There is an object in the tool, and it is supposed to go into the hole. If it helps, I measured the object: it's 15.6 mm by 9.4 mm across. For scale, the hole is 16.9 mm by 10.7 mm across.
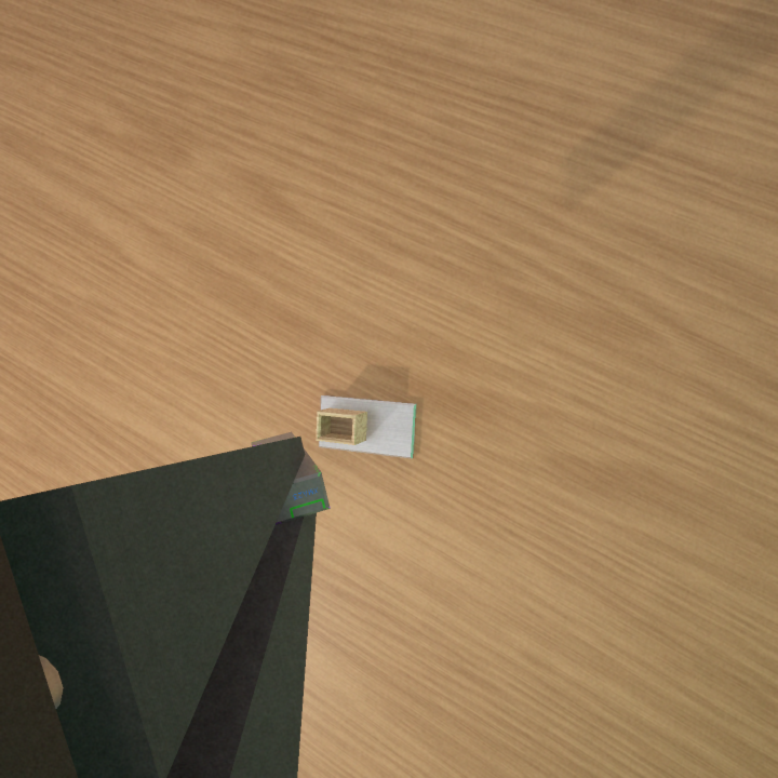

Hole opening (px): (335, 427)
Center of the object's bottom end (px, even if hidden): (274, 448)
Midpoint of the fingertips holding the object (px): (284, 473)
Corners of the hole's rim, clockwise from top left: (320, 415), (352, 418), (351, 440), (319, 436)
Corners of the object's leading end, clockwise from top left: (253, 443), (289, 433), (294, 453), (258, 462)
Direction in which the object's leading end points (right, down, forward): [-0.27, -0.06, 0.96]
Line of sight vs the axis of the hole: 25°
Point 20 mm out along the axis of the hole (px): (317, 433)
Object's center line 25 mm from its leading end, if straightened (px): (236, 460)
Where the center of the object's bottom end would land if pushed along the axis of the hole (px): (337, 428)

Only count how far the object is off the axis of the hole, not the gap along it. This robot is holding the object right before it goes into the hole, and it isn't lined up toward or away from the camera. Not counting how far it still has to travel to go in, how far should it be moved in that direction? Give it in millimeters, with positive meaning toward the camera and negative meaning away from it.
-1 mm

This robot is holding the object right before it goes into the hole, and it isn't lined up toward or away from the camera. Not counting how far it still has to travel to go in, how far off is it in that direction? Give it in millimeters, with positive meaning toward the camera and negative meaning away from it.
+1 mm

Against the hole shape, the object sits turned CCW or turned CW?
CCW

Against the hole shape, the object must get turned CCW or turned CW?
CW

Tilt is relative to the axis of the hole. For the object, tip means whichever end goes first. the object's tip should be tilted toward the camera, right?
yes

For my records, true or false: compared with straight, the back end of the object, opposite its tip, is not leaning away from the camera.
True

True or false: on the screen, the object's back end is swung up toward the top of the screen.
False

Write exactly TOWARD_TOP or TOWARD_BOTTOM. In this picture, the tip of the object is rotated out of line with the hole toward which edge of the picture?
TOWARD_TOP
